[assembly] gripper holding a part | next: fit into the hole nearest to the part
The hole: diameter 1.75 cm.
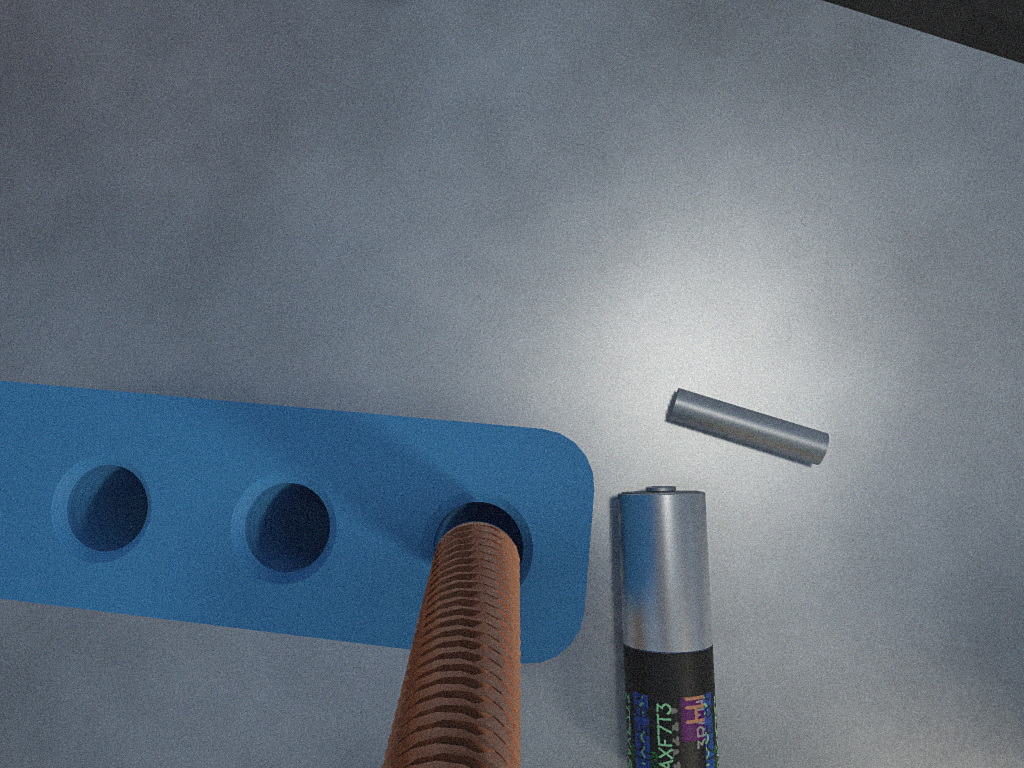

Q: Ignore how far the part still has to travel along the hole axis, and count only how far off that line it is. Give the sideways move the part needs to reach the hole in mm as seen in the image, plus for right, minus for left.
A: -0.7 mm
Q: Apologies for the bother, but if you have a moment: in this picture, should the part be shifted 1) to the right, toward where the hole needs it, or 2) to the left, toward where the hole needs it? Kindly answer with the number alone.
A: 2
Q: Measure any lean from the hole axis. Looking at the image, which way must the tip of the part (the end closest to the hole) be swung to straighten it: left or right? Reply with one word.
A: right
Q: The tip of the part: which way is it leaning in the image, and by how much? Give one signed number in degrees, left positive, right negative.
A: 5°
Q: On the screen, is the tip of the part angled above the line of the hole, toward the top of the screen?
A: Yes
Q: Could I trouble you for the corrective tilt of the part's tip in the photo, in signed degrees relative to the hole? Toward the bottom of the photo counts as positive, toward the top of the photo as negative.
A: +20°
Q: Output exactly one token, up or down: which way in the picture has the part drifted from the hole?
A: down
